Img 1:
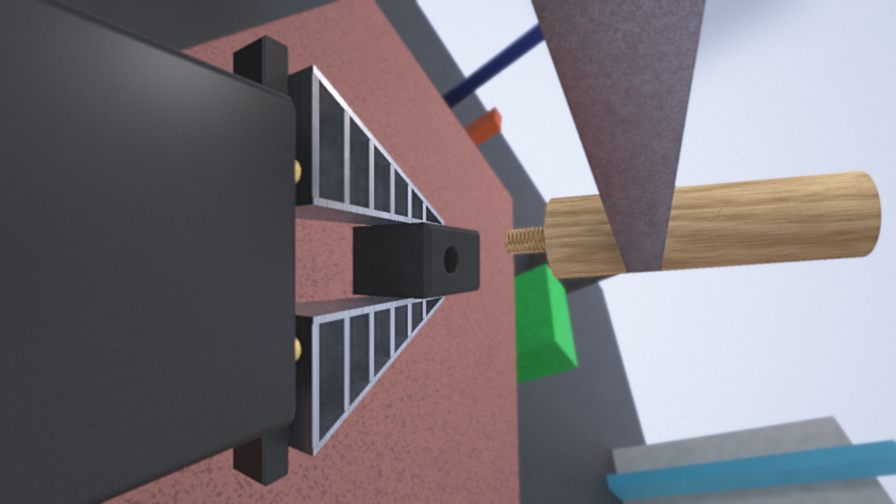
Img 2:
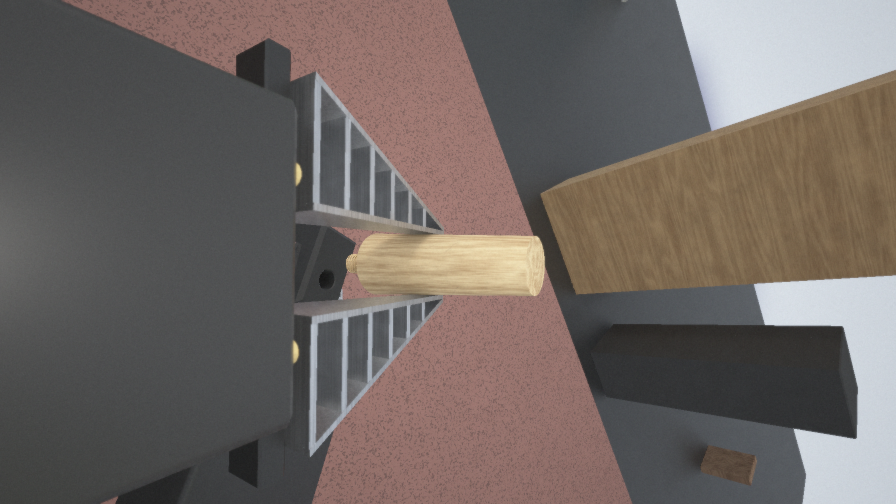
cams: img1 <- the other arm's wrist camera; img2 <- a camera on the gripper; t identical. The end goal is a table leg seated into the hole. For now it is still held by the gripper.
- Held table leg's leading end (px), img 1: [509, 242]
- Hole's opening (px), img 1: [451, 260]
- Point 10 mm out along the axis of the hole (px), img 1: [479, 260]
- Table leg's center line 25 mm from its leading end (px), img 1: [594, 235]
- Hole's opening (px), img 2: [327, 279]
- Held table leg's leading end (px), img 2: [352, 263]
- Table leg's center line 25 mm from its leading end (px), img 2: [399, 264]
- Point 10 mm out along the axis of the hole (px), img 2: [344, 281]
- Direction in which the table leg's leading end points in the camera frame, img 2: [-0.84, 0.00, 0.54]
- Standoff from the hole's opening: 17.4 mm
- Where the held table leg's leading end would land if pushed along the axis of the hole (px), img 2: [322, 262]
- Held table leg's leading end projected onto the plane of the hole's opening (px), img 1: [460, 243]
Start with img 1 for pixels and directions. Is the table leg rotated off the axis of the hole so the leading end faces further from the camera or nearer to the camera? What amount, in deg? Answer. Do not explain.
Nearer, 1°
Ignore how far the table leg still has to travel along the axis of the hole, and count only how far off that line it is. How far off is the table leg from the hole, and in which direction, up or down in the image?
5.6 mm up
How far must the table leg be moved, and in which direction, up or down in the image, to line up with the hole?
5.6 mm down
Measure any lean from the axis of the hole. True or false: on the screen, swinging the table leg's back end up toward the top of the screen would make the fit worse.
True
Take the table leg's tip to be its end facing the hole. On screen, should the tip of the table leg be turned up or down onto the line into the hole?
up
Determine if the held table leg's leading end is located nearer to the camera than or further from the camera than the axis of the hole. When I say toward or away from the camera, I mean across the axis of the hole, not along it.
Further
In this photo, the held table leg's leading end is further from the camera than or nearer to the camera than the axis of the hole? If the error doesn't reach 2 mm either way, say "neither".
Further
